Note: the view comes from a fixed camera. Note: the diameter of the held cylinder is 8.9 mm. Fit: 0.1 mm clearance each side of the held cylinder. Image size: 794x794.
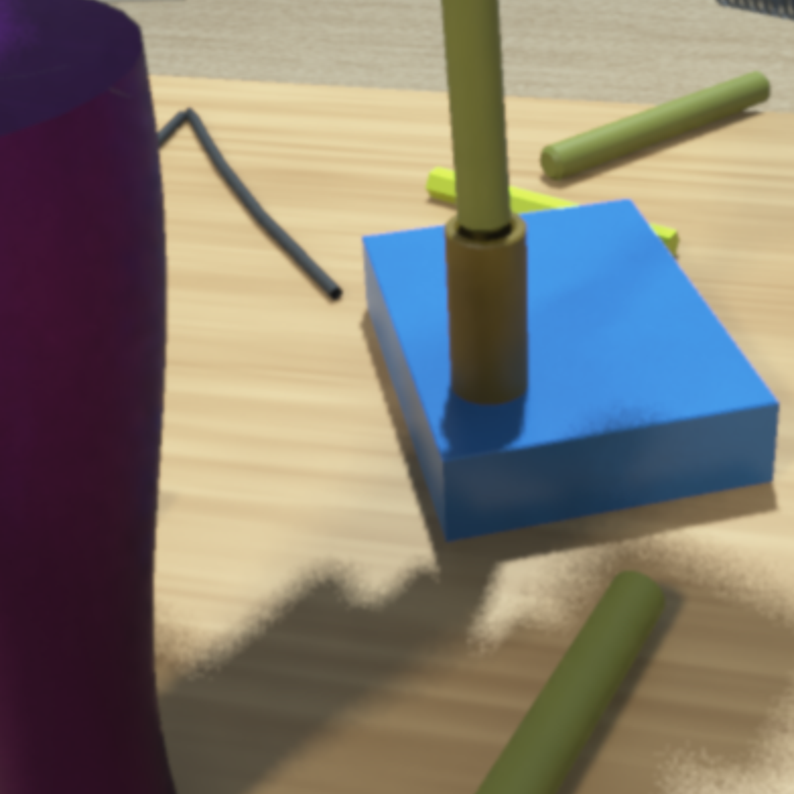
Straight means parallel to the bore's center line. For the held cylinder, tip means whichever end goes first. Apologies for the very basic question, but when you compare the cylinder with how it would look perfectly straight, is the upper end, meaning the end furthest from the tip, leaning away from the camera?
Yes

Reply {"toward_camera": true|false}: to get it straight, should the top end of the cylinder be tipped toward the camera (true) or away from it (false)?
{"toward_camera": true}

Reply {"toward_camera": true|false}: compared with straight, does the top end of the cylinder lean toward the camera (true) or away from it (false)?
{"toward_camera": false}

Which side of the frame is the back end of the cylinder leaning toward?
Left

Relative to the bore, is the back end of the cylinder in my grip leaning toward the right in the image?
No
